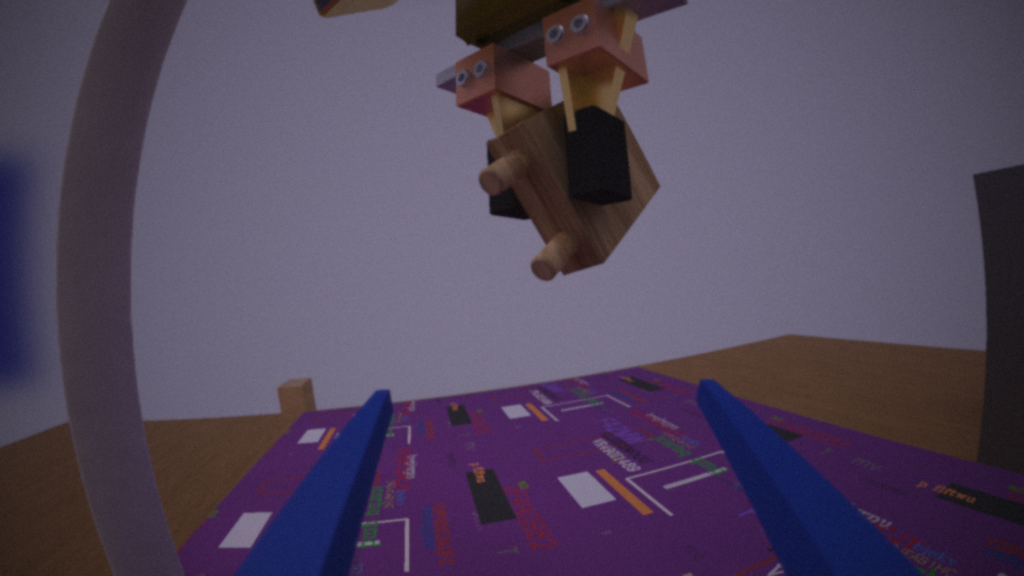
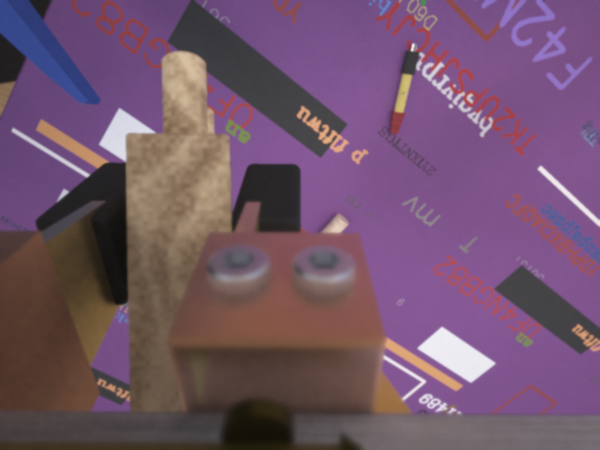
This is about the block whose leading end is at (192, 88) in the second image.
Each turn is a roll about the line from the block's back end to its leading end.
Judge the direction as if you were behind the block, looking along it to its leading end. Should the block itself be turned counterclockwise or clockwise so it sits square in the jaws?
Counterclockwise
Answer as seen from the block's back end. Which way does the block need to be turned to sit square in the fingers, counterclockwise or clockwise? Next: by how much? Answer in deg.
Counterclockwise, 9°
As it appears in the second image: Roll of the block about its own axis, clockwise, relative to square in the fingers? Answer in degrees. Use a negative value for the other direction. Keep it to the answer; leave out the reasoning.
9
